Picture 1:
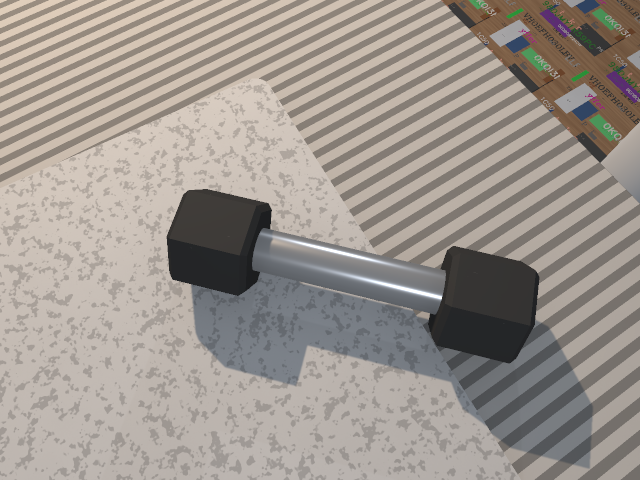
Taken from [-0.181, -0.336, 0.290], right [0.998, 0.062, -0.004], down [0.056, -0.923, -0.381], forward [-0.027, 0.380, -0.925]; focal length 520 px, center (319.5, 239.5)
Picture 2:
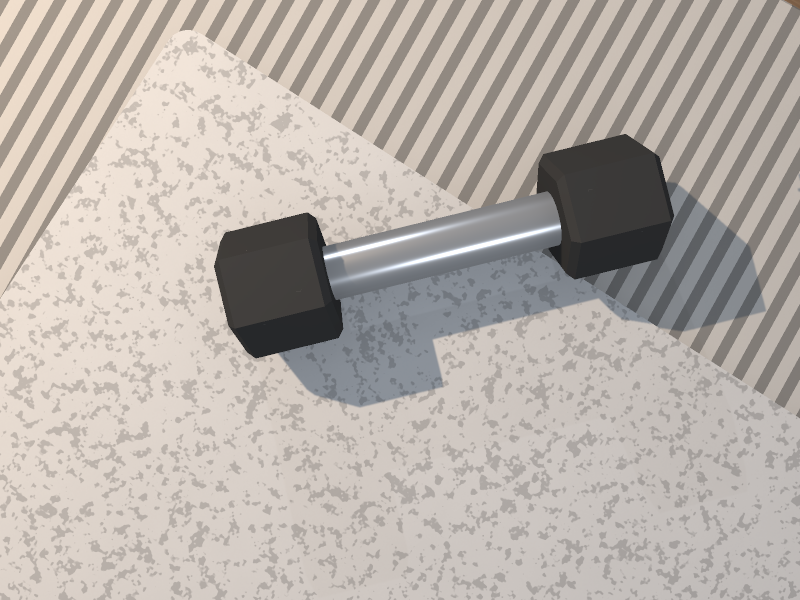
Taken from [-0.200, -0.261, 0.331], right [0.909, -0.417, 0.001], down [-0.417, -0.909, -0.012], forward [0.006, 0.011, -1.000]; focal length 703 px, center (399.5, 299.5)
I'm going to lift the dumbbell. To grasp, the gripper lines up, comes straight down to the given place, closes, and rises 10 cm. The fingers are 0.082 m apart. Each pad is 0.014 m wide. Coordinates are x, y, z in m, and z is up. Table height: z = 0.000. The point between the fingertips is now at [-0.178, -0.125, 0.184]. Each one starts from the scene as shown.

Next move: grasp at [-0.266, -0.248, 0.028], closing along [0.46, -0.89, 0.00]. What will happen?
It slips out of the fingers as they lift.

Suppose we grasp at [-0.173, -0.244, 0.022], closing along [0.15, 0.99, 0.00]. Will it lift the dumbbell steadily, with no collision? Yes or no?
Yes

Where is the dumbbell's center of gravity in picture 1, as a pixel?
[347, 270]
